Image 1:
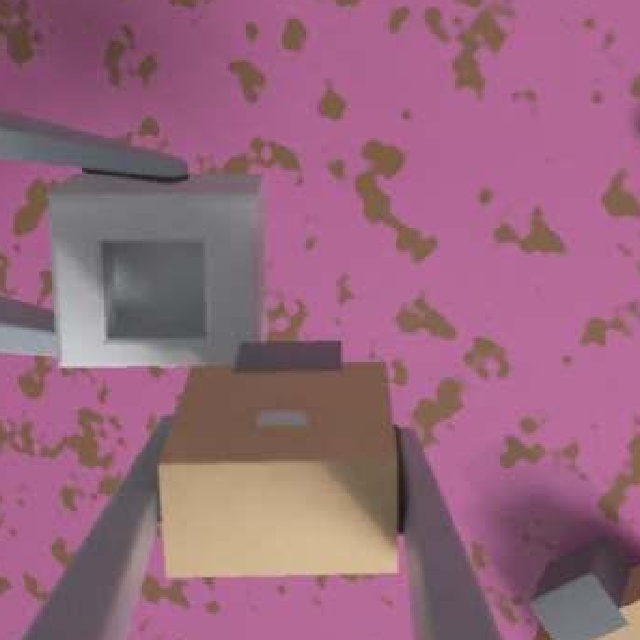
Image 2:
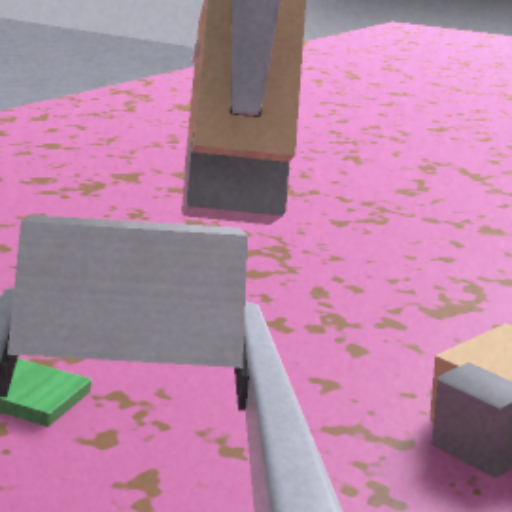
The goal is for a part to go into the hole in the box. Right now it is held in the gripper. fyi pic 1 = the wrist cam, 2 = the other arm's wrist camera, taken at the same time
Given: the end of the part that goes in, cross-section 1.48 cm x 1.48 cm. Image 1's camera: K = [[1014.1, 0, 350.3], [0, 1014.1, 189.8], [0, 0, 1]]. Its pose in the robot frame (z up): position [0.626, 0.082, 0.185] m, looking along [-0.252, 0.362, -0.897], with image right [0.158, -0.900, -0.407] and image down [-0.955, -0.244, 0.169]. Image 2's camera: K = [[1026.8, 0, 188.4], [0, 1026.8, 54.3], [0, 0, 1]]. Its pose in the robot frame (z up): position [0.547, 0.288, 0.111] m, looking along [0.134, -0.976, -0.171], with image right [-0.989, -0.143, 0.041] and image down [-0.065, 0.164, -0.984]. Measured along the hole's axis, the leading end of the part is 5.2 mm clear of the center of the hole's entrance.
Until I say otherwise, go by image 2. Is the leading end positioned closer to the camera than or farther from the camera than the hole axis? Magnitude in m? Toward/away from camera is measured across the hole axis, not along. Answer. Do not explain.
Farther, 0.0213 m

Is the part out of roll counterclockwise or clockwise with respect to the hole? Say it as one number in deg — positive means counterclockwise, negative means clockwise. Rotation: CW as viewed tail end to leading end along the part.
1

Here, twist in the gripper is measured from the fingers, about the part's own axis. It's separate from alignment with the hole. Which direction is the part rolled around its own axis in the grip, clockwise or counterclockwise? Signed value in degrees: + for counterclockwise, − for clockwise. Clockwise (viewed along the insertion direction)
5
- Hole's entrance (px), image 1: (153,292)
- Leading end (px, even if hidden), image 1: (293,386)
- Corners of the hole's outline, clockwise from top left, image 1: (99,243), (203,242), (206,340), (105,340)
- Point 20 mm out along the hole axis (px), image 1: (126,340)
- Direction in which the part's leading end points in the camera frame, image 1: [-0.01, -0.25, 0.97]
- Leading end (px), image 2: (231,216)
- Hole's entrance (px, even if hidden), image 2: (145,232)
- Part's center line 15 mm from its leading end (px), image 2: (239,120)
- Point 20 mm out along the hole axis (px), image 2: (155,86)
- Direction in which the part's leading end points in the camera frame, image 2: [-0.09, 0.96, -0.26]
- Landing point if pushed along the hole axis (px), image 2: (229,250)
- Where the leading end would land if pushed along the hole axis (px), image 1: (294,372)
